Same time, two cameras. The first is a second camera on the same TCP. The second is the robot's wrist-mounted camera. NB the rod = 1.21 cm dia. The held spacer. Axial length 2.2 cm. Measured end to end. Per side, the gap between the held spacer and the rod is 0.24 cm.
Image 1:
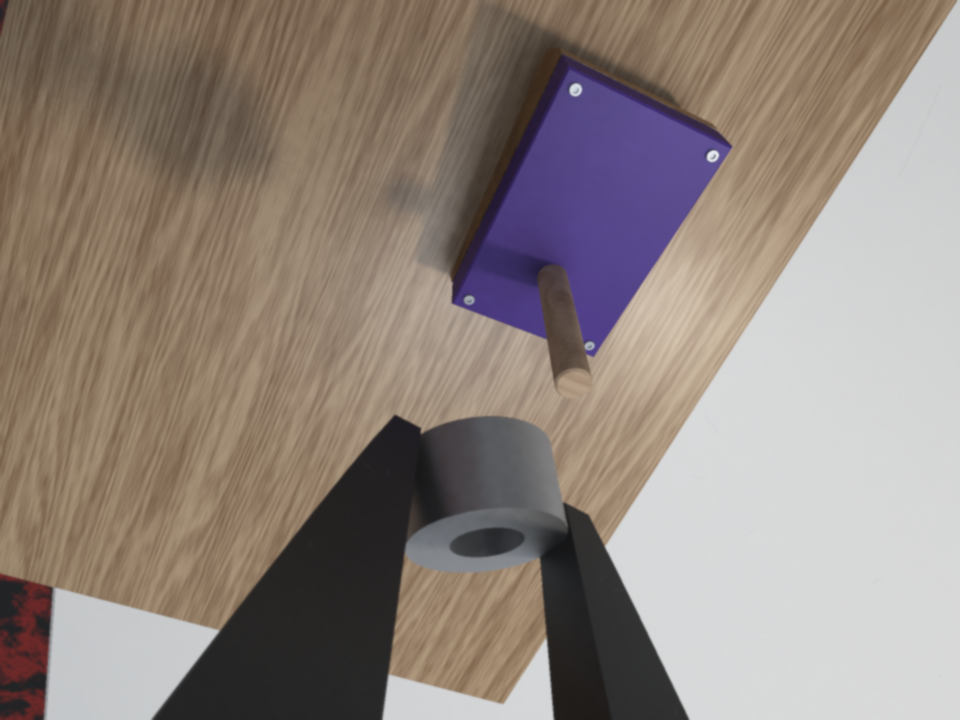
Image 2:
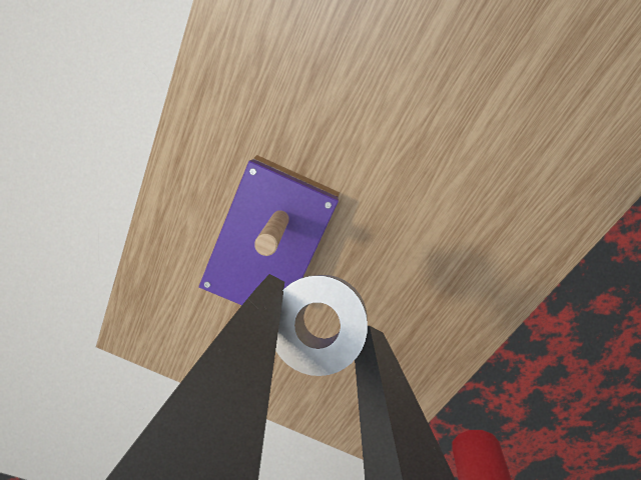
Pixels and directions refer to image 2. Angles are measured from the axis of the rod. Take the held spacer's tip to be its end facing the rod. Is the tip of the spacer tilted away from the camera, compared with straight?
Yes
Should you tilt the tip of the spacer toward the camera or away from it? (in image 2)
toward
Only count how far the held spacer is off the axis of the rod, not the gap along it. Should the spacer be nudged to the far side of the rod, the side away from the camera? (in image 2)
No
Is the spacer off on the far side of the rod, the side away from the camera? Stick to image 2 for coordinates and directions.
Yes
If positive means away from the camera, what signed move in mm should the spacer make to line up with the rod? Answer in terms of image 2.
-10 mm
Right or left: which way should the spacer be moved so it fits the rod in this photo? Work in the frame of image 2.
left
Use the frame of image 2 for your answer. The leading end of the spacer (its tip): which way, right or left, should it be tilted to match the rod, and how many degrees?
Left, 10°
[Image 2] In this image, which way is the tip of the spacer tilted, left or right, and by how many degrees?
Right, 10 degrees
